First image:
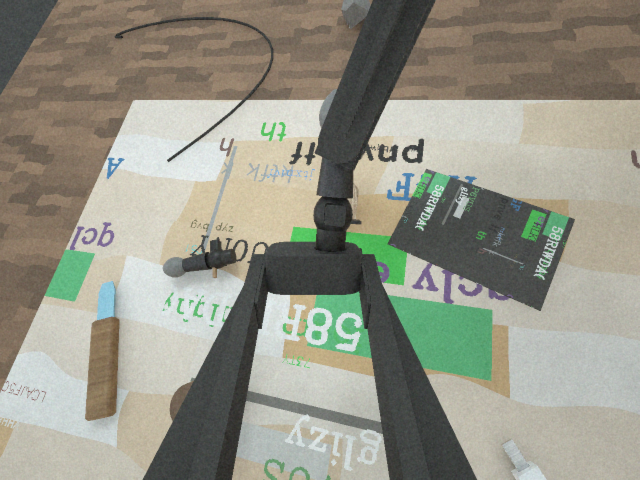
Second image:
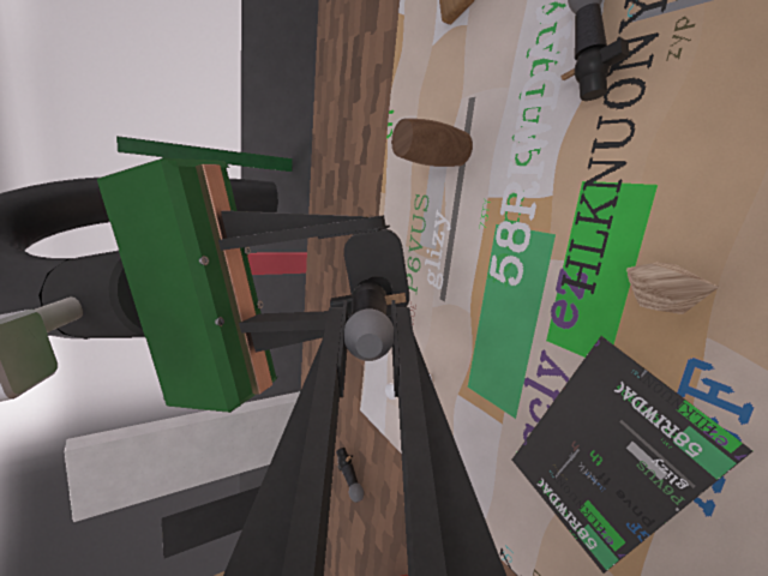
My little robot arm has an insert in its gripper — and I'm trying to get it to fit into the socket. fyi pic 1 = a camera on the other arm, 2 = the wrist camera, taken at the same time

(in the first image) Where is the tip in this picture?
[330, 248]
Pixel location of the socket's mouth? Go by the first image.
[331, 247]
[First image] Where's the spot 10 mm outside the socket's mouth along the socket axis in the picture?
[331, 223]
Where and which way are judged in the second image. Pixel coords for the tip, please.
[368, 291]
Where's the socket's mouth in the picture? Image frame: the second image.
[377, 291]
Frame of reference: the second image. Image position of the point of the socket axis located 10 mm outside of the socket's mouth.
[377, 296]
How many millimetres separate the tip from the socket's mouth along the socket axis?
0.6 mm
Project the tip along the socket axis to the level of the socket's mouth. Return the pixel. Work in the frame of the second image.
[368, 291]
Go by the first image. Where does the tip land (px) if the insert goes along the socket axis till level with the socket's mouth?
[330, 249]
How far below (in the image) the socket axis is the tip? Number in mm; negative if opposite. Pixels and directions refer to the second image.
-0.2
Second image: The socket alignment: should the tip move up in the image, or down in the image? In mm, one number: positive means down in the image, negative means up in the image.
0.2
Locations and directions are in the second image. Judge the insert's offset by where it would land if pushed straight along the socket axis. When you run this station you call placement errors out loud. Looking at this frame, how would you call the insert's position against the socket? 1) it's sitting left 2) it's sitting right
1
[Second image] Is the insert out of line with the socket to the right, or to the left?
left
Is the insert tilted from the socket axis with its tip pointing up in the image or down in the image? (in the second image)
up
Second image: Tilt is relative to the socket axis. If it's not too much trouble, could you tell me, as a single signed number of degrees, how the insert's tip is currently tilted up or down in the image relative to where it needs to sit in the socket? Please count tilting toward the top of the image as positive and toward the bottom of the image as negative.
+4°
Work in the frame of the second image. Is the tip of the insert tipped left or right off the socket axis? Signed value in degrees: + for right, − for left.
-1
